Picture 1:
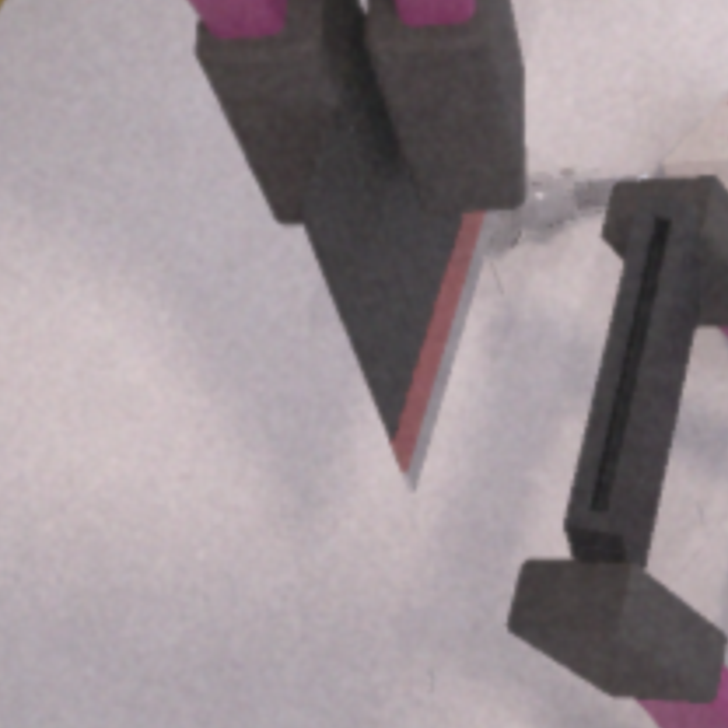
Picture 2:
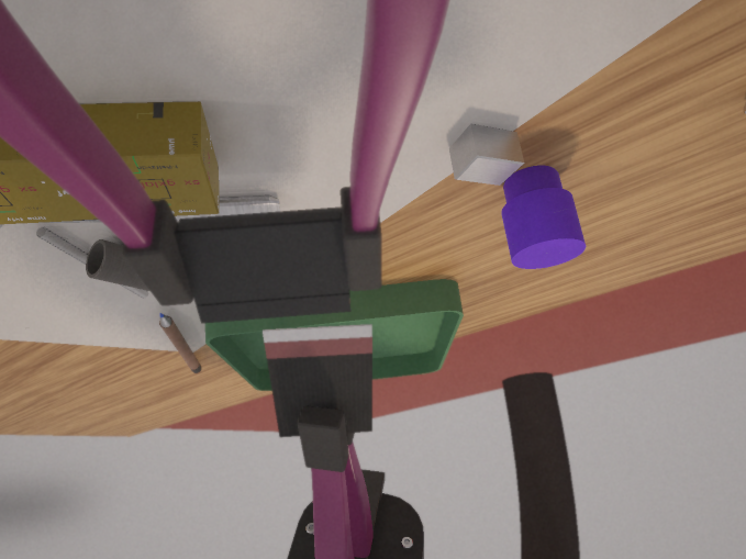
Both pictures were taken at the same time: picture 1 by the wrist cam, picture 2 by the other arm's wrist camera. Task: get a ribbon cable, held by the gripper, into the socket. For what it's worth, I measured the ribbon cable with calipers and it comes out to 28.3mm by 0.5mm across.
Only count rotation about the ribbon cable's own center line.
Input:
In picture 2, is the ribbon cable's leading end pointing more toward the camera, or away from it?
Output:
Toward
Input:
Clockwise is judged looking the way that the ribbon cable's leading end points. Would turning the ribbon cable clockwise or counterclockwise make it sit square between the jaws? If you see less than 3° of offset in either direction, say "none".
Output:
Counterclockwise
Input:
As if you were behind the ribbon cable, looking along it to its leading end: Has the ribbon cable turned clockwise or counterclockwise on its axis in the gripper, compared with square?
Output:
Clockwise
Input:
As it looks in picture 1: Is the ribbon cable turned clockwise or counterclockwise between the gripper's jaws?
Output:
Clockwise
